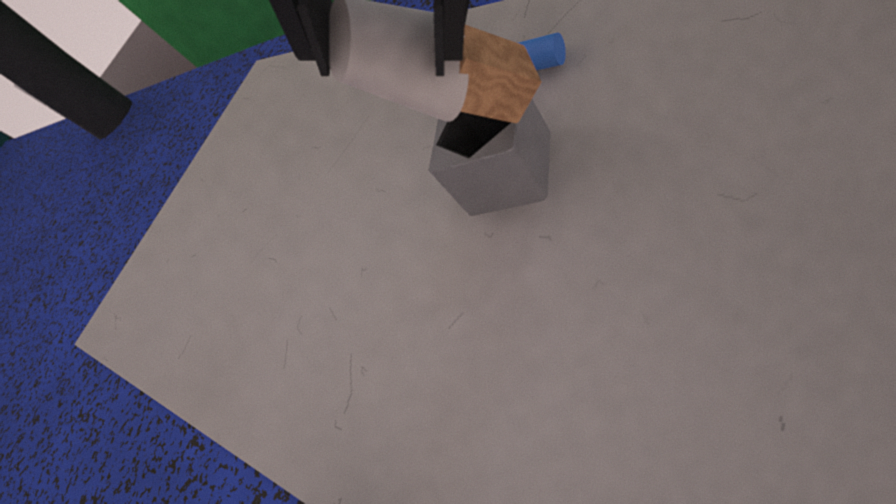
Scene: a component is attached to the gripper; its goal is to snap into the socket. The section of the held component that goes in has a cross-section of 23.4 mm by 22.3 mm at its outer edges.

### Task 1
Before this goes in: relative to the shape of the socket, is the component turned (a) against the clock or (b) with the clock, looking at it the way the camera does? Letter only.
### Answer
b
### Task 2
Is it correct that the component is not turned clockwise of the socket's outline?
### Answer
No
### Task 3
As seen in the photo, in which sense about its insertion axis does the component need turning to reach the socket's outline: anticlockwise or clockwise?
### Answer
anticlockwise
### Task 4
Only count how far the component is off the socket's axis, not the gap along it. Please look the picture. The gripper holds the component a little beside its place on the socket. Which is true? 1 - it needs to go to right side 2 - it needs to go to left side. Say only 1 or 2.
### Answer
2
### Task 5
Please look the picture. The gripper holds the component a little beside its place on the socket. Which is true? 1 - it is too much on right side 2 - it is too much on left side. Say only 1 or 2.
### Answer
1
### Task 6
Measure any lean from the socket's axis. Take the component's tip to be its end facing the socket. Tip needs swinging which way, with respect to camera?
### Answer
Toward the camera.
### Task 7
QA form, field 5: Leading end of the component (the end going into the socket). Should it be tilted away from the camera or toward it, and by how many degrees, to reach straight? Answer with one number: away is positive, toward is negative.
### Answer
-12°
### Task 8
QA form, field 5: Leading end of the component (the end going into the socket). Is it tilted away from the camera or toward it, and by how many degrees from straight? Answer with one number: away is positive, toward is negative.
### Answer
12°
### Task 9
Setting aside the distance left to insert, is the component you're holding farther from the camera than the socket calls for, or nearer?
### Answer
Nearer
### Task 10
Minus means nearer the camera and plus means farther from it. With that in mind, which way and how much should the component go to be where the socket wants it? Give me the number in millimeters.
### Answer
+7.6 mm
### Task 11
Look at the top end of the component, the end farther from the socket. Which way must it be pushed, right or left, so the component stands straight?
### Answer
Right
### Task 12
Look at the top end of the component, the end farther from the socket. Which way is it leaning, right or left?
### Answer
Left
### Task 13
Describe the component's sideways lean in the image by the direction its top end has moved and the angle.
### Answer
Left, 31°
